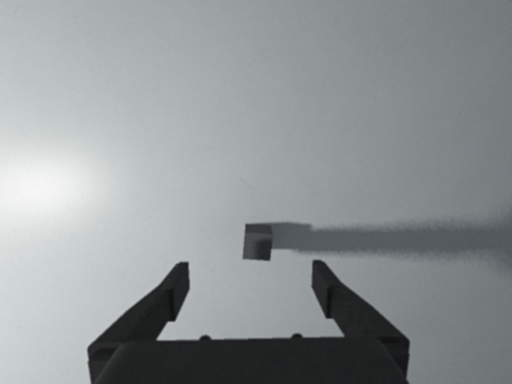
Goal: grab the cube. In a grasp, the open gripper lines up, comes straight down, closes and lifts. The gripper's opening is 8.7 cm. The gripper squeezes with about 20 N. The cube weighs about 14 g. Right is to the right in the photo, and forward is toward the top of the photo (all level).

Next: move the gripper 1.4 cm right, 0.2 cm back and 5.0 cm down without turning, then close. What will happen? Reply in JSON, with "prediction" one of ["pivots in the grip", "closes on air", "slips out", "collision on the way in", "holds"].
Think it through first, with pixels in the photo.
Open fingertips: (219, 248) and (312, 247)
Their height above the table: 1.1 cm
Way in: clear.
The fingers overlap it by 1.4 cm from their tips.
Width at the pads: 2.5 cm
Once gripped, the pads press on it head-on.
Weight: about 14 g
Center of mass: (257, 241), 0.7 cm horizontally from the middle of where it's gripped
The pads can hold that.
Answer: {"prediction": "holds"}

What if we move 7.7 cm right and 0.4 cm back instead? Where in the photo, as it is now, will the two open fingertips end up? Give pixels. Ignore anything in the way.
(297, 278) and (416, 276)

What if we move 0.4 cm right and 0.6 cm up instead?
(192, 280) and (319, 278)

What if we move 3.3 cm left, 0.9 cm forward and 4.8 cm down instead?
(166, 238) and (261, 237)
